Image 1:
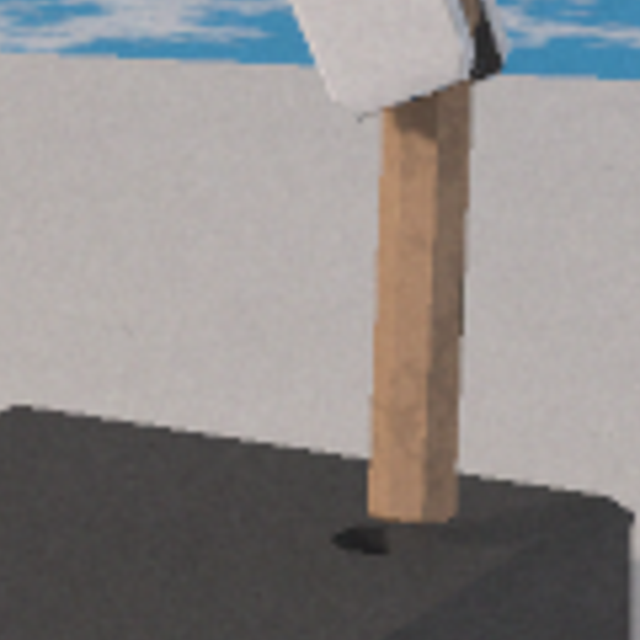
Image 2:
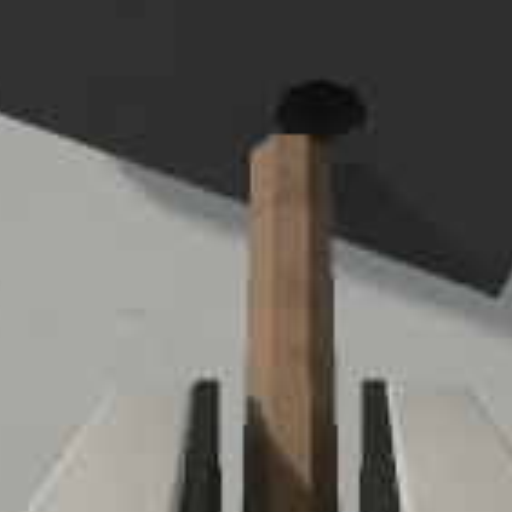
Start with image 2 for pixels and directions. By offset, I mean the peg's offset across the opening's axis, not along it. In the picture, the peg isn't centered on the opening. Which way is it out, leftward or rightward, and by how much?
Leftward, 2 mm

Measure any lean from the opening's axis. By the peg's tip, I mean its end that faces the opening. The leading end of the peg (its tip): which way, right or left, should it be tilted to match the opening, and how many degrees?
Right, 10°

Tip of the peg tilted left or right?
Left

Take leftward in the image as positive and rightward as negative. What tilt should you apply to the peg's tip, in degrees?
-10°

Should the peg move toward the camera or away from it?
toward
